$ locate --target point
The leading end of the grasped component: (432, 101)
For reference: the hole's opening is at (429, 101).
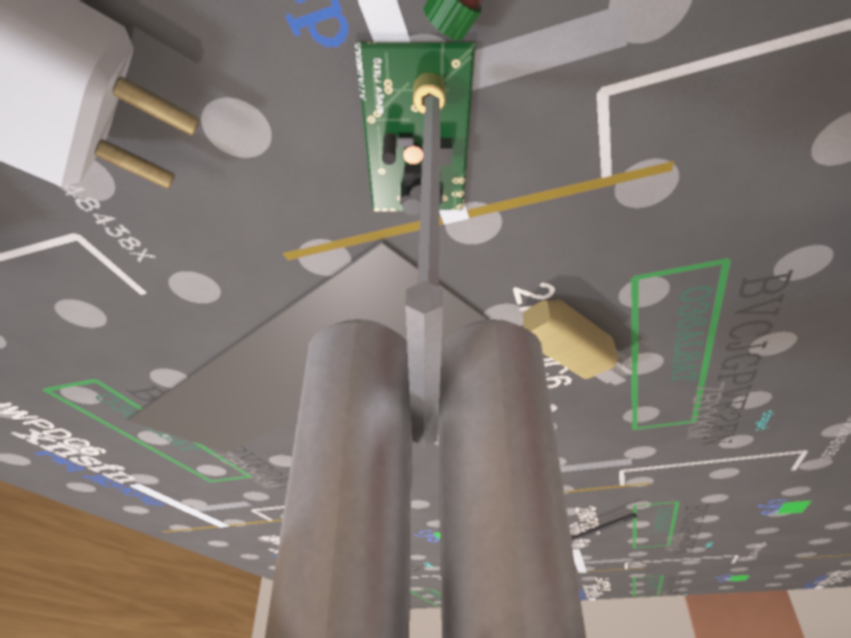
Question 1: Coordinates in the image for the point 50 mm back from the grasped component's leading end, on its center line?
(428, 278)

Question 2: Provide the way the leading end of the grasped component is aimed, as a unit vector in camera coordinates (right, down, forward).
[0.02, -0.80, 0.60]

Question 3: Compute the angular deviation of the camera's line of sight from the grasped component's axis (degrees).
31 degrees

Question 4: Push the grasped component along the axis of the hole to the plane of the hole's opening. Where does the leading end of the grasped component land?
(432, 87)

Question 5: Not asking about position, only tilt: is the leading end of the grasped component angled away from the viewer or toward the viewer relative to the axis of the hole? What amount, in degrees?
0 degrees

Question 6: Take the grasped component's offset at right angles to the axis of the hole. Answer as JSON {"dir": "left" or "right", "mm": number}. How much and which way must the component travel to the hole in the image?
{"dir": "left", "mm": 0.8}

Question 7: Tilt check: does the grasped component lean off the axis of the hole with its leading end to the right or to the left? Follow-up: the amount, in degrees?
Right, 1 degree

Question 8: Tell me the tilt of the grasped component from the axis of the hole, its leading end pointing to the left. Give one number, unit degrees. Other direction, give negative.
-1

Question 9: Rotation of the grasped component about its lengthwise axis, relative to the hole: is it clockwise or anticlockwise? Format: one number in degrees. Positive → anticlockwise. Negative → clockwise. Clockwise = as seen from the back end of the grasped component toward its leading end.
0

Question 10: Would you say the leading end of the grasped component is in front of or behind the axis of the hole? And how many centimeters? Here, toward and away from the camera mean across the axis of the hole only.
In front, 0.33 cm

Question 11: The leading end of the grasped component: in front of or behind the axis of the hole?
In front
